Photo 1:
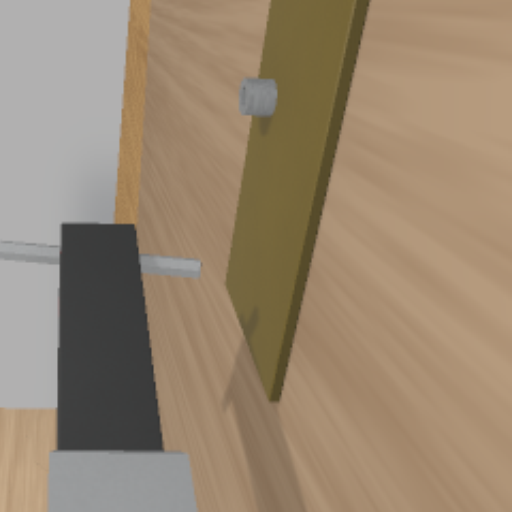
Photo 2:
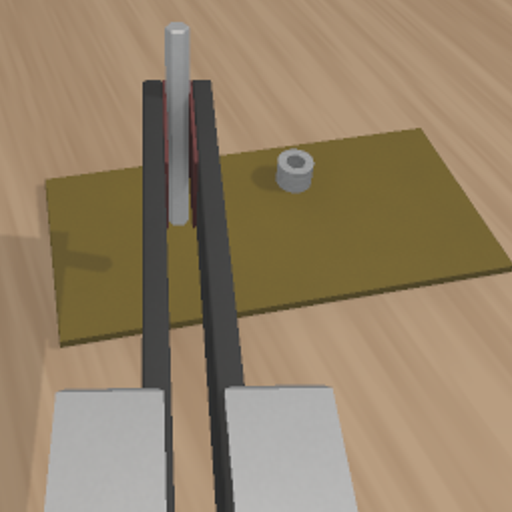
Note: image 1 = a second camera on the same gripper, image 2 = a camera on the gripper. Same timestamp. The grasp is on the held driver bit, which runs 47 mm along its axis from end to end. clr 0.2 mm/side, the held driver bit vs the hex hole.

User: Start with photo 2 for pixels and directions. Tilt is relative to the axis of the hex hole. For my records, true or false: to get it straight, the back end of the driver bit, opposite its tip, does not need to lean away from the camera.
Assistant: True
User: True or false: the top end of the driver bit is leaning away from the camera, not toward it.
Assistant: True
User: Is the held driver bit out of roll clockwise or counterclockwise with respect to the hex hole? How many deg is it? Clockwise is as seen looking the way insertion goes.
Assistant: Hard to tell from this view: probably between 33.0 deg clockwise and 4.0 deg counterclockwise. A closer look or another angle would help.
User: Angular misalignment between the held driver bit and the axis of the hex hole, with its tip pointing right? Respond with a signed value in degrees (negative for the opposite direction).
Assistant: 1.4
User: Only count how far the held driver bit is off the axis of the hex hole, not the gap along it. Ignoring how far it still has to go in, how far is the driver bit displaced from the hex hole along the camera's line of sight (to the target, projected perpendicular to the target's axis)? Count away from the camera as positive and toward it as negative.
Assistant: -31.7 mm
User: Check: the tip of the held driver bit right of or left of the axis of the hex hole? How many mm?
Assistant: left, 25.8 mm
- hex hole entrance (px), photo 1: (243, 96)
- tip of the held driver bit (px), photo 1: (199, 268)
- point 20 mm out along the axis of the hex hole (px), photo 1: (159, 94)
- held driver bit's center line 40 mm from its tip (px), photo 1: (28, 252)
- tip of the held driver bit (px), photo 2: (178, 219)
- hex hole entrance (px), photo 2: (295, 161)
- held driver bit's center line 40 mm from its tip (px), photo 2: (177, 59)
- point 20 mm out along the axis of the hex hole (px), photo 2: (303, 100)
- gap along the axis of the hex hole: 10.3 mm
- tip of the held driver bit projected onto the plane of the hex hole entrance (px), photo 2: (177, 251)
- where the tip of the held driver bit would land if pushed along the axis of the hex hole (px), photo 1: (244, 269)
